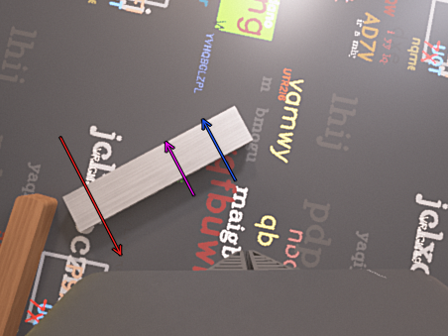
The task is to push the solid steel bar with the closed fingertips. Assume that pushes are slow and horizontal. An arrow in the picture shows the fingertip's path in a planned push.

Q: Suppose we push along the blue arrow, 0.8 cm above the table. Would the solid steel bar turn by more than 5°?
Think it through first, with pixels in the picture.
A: The push goes from (235, 180) to (203, 120).
In the picture, it goes mostly up.
The center of mass is at (161, 168).
The push's line passes right of the center of mass.
Pushing up, right of the center of mass, turns it counterclockwise.
Answer: Yes
